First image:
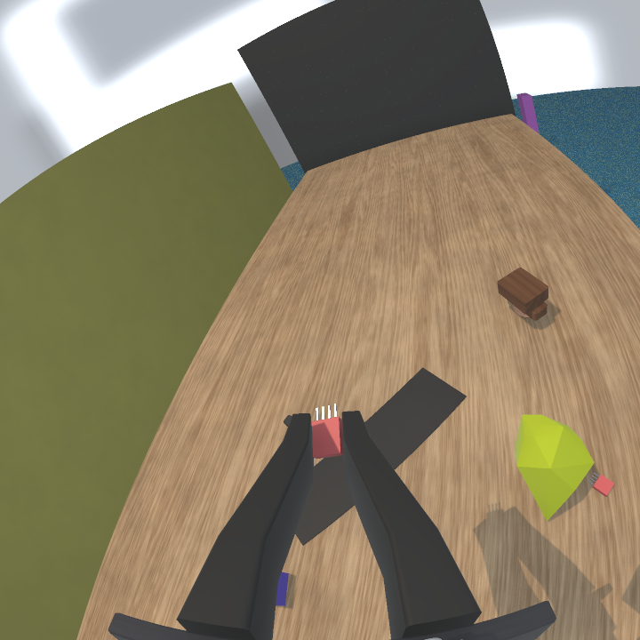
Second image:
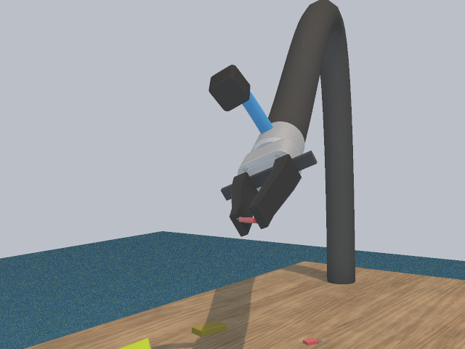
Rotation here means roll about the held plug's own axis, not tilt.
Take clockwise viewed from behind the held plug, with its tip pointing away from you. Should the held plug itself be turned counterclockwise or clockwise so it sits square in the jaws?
clockwise

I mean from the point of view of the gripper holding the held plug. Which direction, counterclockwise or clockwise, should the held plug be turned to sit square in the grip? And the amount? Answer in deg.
clockwise, 22°

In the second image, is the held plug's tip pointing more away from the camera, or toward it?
toward

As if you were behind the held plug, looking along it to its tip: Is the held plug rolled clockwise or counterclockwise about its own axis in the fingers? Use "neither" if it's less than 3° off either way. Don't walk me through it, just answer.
counterclockwise
